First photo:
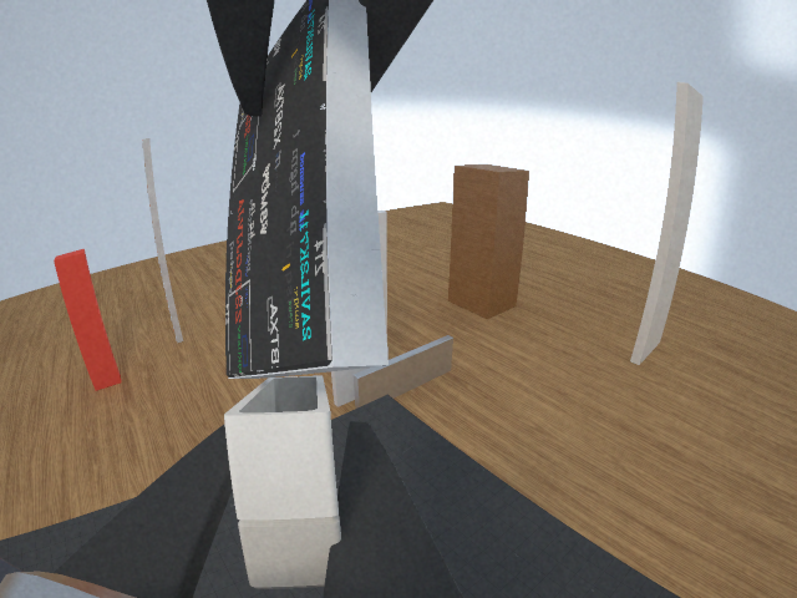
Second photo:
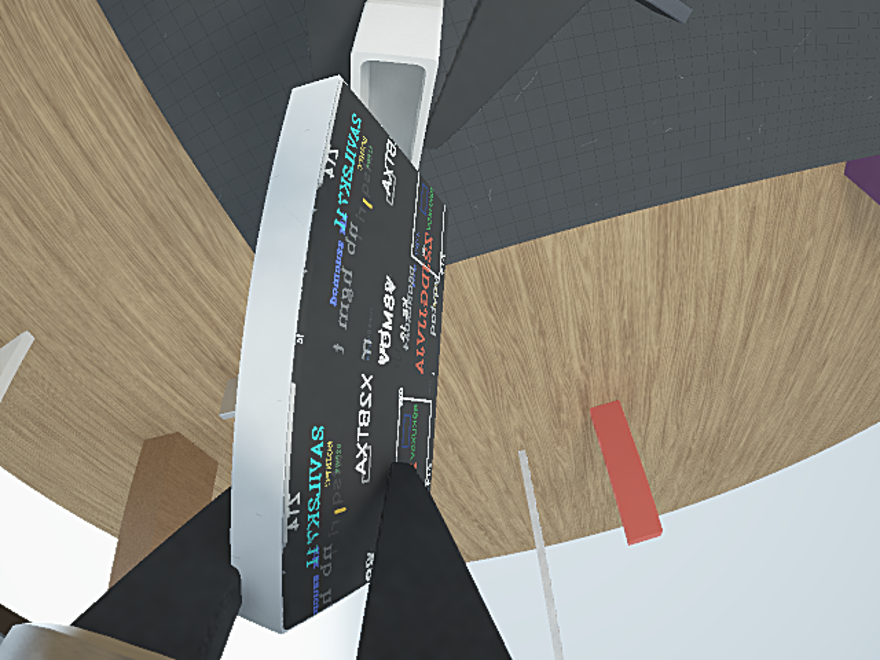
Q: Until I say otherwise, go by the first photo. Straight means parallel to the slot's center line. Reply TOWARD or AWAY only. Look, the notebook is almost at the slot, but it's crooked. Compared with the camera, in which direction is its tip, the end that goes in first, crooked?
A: TOWARD
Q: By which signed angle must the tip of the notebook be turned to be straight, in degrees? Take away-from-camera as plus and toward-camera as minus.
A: +6°
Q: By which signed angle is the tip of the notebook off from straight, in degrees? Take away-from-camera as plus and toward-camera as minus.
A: -6°
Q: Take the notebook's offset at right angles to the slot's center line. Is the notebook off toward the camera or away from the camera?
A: toward the camera
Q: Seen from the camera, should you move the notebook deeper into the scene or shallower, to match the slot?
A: Deeper
